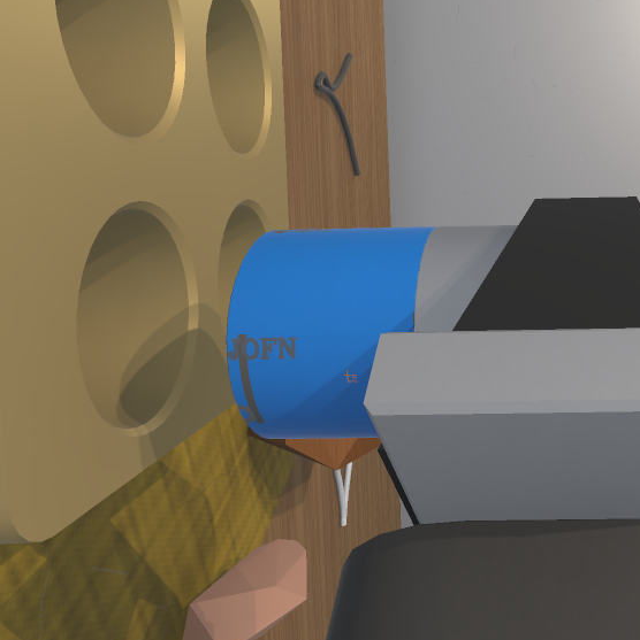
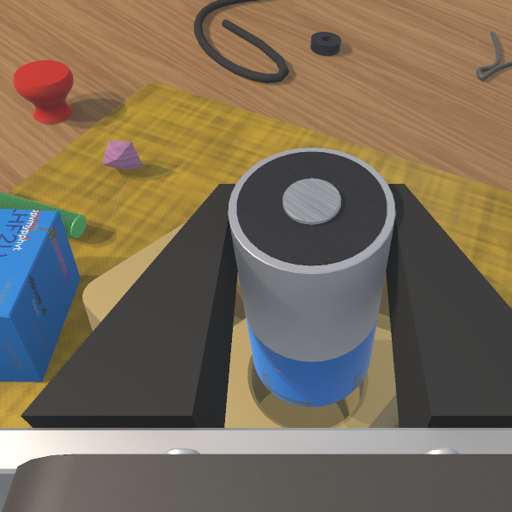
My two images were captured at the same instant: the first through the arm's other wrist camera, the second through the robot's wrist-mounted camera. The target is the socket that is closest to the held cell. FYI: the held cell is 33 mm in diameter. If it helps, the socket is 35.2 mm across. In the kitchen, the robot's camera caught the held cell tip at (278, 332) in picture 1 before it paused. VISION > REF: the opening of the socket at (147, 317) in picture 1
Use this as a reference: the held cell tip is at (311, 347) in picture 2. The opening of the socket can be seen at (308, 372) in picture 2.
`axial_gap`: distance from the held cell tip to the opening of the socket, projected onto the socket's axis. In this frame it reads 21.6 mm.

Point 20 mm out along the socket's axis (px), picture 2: (313, 337)
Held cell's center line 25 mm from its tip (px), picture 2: (311, 300)
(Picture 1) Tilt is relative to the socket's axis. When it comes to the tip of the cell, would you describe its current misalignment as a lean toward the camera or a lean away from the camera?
Away
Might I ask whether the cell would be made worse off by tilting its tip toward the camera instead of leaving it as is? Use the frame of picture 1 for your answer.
No
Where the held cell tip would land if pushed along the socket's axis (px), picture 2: (305, 386)
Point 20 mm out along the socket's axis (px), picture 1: (275, 314)
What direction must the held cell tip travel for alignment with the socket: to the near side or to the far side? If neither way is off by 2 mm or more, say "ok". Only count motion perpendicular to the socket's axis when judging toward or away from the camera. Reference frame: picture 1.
Far side
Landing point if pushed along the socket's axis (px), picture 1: (135, 336)
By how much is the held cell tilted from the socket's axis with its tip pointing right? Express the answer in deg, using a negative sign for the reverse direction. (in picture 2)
4
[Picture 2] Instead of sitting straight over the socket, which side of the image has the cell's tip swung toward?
Right
